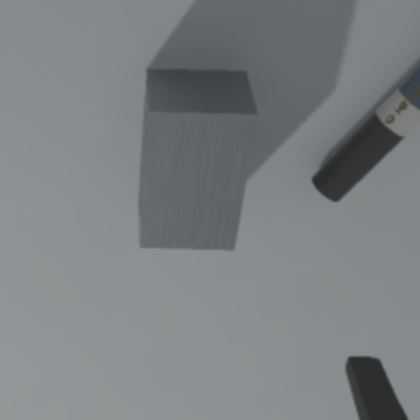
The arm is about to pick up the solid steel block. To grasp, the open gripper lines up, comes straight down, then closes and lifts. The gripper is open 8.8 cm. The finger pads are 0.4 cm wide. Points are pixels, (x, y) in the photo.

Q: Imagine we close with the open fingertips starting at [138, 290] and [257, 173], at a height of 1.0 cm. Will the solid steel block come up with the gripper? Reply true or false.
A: false
